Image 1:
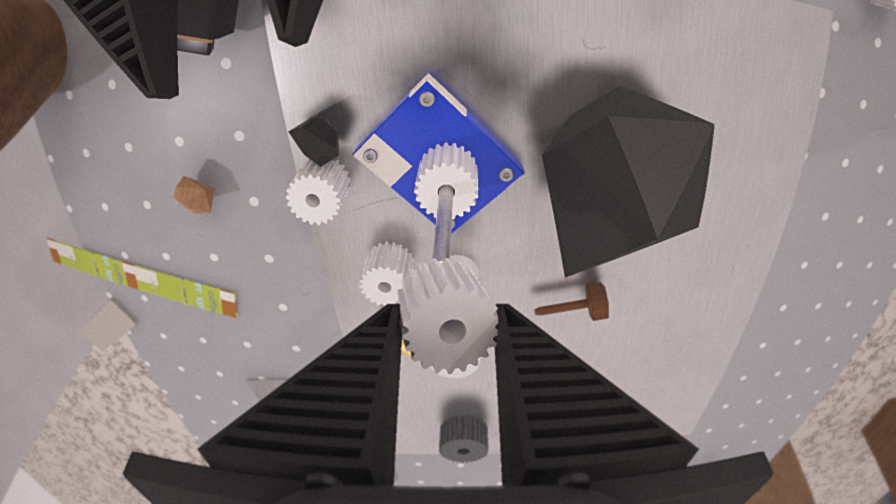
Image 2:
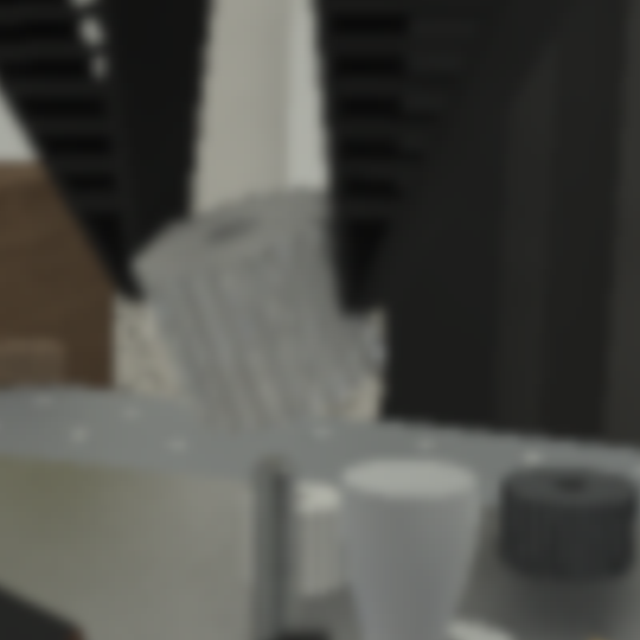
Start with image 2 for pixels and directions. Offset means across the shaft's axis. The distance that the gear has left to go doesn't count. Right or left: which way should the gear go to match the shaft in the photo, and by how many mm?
Left, 1.2 mm
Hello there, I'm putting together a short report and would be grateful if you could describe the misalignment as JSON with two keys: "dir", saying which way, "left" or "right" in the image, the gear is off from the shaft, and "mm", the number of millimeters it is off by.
{"dir": "right", "mm": 1.2}
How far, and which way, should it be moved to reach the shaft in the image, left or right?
1.2 mm left
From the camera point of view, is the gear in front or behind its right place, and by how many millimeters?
Behind, 2.9 mm
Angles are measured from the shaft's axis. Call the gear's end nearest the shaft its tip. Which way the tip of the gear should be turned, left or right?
It should be turned to the left.
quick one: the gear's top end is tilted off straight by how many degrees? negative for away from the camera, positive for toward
+12°
